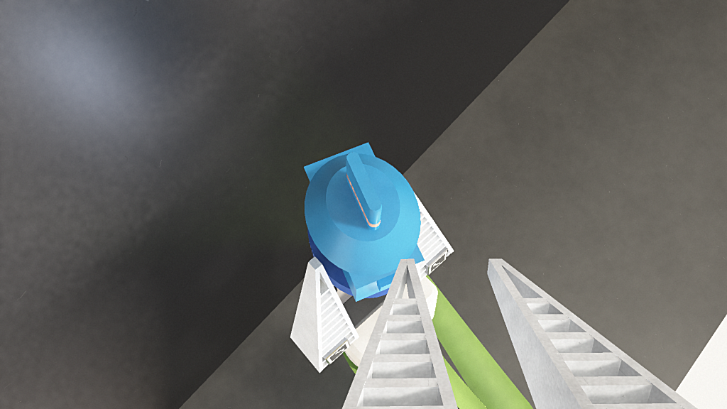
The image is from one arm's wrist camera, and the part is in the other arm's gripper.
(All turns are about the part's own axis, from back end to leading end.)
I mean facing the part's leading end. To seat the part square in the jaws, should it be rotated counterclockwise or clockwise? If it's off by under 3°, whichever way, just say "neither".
counterclockwise
